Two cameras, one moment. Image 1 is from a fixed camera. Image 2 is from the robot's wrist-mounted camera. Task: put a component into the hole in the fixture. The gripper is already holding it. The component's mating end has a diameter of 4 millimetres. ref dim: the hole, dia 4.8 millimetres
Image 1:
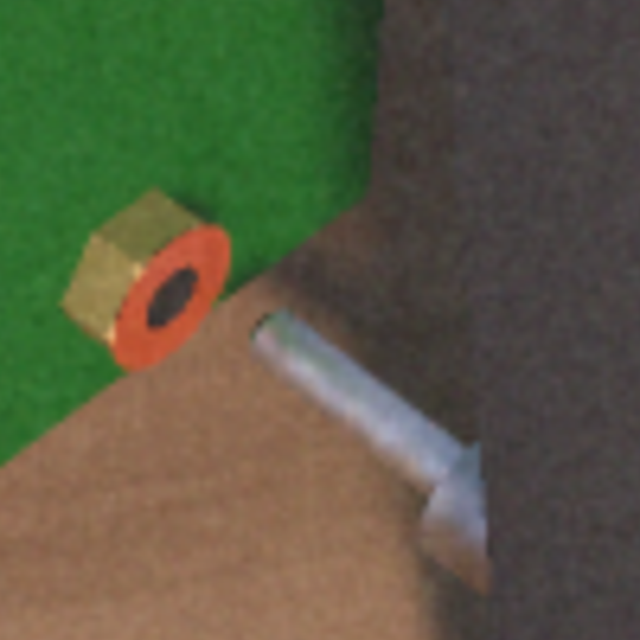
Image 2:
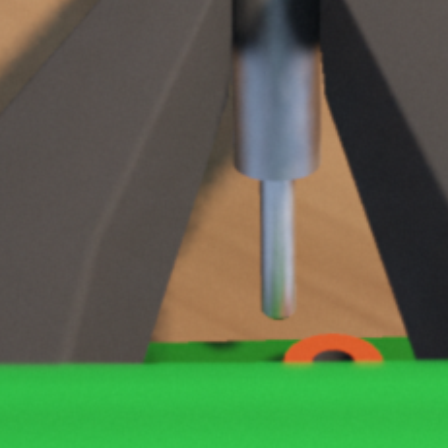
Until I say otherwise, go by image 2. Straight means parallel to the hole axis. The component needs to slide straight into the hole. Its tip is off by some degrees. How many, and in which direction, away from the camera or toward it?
2.9 degrees, toward the camera.

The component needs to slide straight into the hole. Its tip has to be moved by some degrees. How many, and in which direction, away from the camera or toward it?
2.9 degrees, away from the camera.

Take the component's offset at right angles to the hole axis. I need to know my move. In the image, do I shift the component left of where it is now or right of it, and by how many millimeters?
Right of it, 6.1 mm

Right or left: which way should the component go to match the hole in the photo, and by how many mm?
Right, 6.1 mm

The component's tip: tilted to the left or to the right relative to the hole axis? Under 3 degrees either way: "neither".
neither

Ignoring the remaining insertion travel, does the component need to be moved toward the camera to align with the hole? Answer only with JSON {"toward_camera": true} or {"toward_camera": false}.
{"toward_camera": true}

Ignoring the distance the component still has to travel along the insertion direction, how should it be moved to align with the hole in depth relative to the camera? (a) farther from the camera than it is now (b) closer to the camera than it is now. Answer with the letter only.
b

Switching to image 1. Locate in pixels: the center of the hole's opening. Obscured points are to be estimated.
(171, 298)

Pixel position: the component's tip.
(263, 330)

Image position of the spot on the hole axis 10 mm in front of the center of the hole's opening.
(285, 381)

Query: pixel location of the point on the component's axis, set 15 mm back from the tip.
(434, 462)

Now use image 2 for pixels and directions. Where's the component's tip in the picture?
(278, 313)

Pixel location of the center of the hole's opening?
(333, 362)

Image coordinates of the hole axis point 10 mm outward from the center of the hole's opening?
(334, 280)

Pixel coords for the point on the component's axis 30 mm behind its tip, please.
(276, 58)

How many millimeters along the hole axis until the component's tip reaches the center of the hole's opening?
2.9 mm

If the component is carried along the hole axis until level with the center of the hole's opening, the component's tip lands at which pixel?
(278, 336)

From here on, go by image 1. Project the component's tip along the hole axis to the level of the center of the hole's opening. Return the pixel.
(231, 306)
